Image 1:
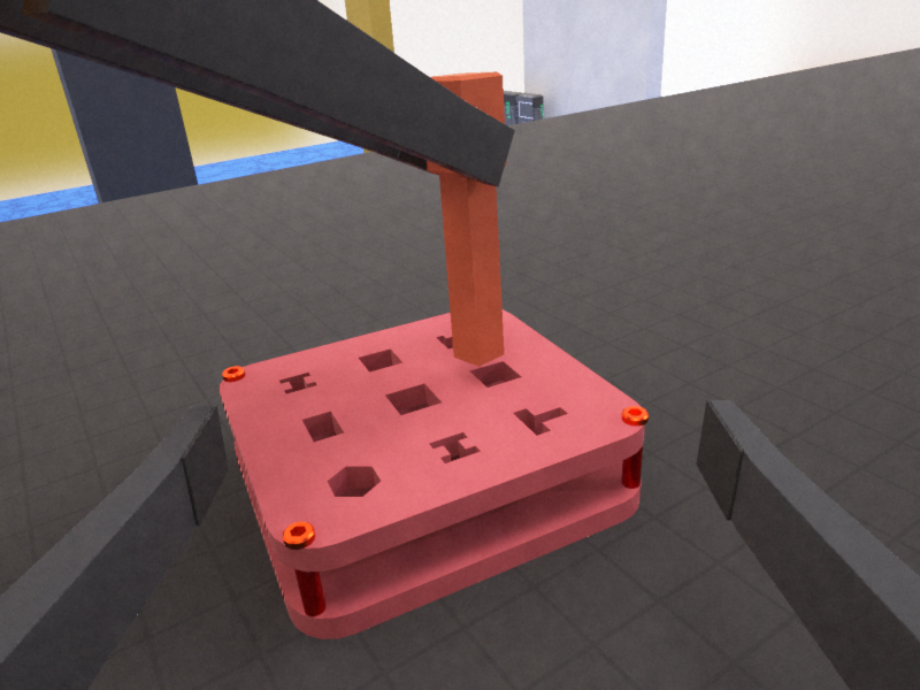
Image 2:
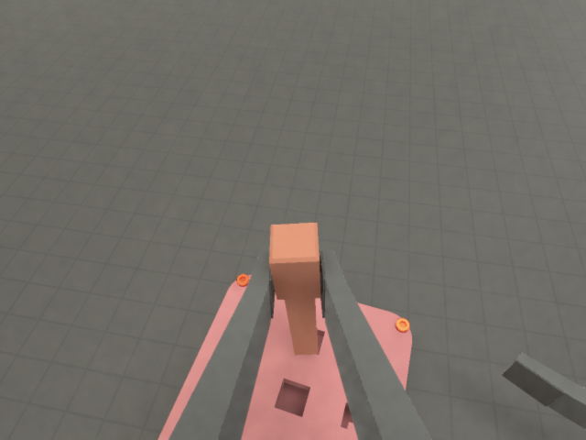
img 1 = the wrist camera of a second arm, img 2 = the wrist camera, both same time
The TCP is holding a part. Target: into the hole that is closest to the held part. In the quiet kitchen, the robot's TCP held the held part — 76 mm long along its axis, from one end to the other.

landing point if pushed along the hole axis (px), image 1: [480, 377]
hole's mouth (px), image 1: [495, 374]
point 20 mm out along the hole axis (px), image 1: [492, 312]
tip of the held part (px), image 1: [479, 355]
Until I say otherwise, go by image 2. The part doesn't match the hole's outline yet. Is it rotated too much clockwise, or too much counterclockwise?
It's rotated too much counterclockwise.
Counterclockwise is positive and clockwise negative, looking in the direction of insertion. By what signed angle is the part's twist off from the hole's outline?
+18.1°
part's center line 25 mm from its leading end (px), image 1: [473, 273]
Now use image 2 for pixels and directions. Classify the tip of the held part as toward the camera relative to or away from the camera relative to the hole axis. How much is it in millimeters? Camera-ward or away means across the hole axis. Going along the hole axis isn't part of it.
4.5 mm toward
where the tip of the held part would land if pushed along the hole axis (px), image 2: [306, 348]
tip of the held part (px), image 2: [306, 343]
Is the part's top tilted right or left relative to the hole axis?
left
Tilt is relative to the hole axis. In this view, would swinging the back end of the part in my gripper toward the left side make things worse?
Yes
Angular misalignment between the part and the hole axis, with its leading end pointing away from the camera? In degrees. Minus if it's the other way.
-2.2
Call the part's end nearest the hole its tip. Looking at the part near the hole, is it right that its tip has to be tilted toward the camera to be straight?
No
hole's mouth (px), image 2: [310, 339]
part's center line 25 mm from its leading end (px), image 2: [303, 317]
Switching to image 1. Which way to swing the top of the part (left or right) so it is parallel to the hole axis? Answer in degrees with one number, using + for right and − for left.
0.4
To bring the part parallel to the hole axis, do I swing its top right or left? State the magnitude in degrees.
0.4 degrees right
